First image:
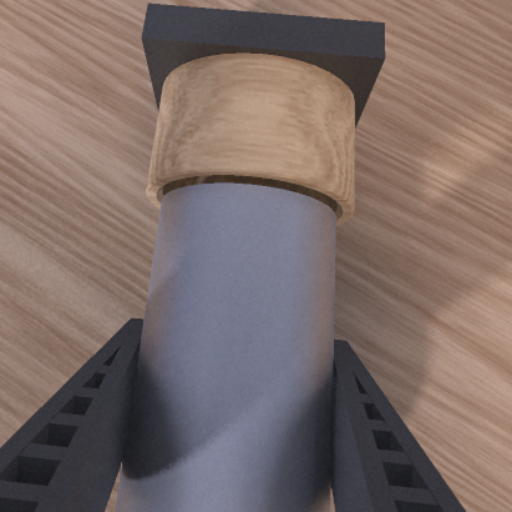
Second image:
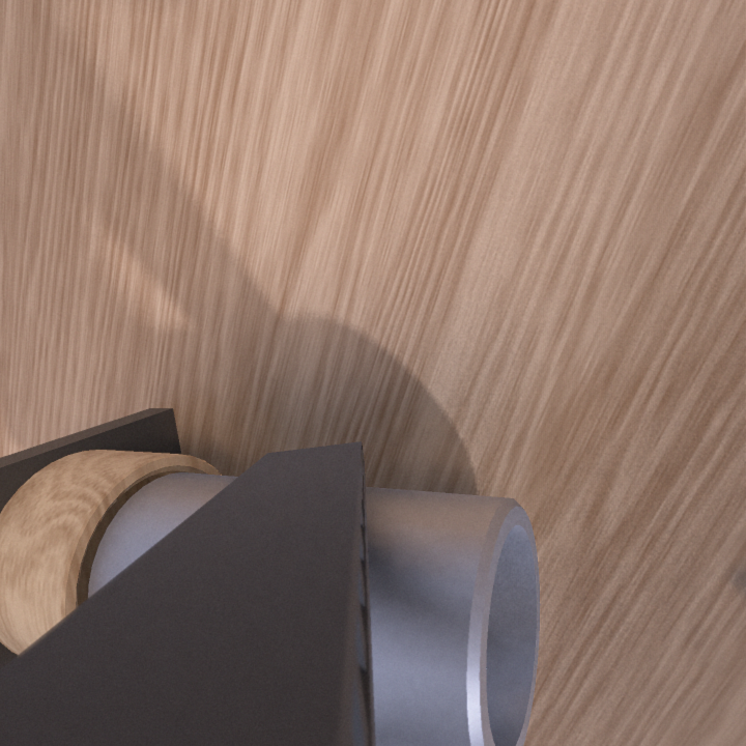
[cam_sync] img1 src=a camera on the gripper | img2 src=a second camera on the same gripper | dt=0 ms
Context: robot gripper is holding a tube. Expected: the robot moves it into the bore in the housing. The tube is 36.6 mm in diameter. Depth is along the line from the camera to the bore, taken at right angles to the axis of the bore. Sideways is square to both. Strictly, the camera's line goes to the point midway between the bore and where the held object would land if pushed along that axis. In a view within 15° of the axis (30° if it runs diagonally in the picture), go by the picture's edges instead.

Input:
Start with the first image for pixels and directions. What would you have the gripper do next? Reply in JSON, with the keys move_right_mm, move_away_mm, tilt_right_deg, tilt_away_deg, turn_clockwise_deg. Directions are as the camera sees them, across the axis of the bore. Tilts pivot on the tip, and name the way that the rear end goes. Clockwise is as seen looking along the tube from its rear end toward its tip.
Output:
{"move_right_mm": 0.0, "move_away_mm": -0.1, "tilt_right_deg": 0, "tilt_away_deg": 0, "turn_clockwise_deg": 0}
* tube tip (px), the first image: (248, 212)
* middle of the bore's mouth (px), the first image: (248, 206)
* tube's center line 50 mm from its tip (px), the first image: (223, 496)
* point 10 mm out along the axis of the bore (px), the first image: (244, 255)
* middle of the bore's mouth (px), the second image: (169, 566)
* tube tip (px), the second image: (173, 566)
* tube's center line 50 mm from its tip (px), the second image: (406, 611)
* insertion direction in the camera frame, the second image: [-0.88, 0.03, 0.47]
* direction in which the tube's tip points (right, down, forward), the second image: [-0.88, 0.03, 0.47]
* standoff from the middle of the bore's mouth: 1.1 mm
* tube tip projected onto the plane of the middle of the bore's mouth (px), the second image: (169, 565)
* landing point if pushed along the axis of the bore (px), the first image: (248, 207)
